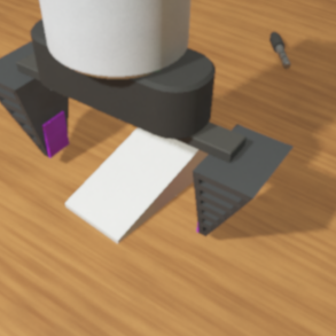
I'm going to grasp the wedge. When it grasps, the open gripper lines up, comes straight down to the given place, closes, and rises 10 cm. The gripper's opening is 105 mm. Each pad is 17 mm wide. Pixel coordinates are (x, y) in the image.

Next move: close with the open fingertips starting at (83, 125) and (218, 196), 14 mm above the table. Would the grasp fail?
No
